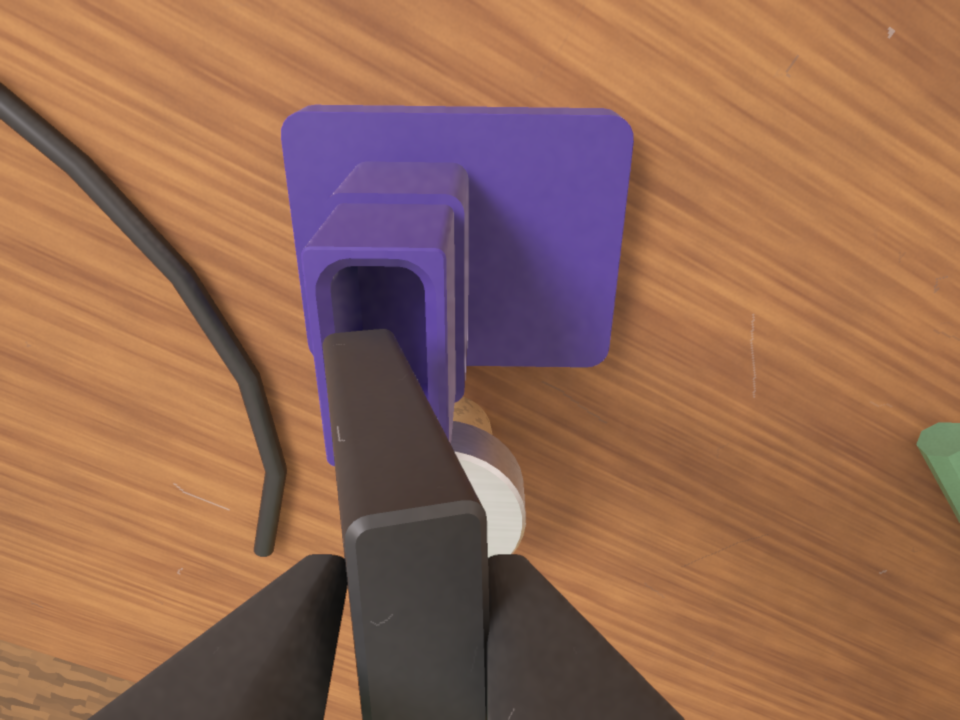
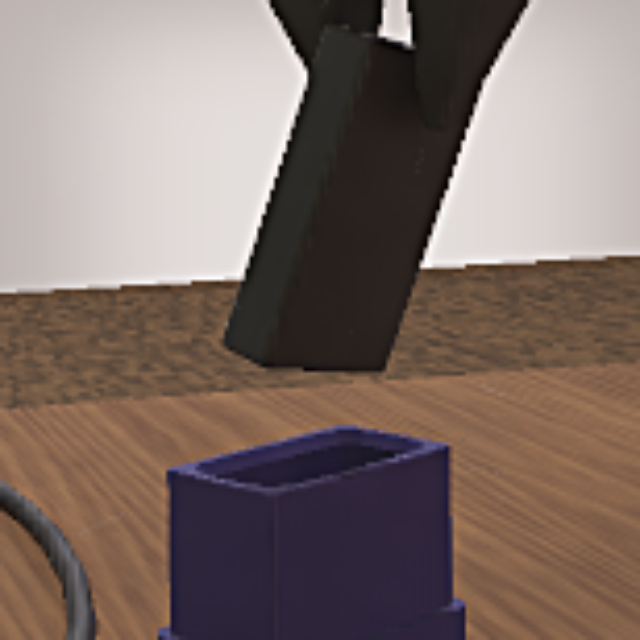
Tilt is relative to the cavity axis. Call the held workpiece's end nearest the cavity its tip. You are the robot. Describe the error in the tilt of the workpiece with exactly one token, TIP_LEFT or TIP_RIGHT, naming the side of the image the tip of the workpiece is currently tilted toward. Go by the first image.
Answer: TIP_LEFT
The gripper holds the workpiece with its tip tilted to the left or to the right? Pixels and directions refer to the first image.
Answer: The tip is tilted to the left.
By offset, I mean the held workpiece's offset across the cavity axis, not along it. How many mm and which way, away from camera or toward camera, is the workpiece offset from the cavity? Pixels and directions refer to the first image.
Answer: 1.4 mm away from the camera.
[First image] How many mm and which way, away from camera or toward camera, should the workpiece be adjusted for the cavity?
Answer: 1.4 mm toward the camera.
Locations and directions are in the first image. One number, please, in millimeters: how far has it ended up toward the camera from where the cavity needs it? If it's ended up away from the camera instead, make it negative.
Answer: -1.4 mm
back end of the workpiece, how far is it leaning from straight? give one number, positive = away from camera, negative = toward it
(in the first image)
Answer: -15°
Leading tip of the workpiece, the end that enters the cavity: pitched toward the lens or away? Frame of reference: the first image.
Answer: Away
